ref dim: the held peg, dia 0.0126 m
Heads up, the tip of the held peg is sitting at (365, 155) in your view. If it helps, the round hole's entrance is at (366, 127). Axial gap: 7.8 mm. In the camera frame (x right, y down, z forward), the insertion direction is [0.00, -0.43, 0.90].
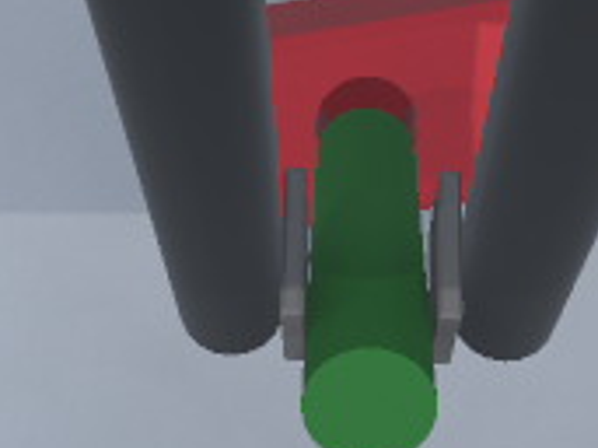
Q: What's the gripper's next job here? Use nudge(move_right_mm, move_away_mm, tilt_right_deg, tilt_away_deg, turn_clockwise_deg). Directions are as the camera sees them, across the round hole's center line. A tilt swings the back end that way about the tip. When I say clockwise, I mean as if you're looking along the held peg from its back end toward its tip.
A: nudge(0.3, -1.2, 0, -4, 0)
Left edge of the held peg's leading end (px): (316, 156)
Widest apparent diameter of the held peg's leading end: 99 px
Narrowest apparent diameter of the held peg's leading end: 92 px
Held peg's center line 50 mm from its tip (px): (368, 345)
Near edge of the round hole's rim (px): (365, 76)
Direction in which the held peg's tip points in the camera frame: [0.00, -0.49, 0.87]
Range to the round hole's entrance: 20.3 cm
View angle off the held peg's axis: 22°
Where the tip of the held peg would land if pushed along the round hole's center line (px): (365, 136)
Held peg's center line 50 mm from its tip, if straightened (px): (370, 316)
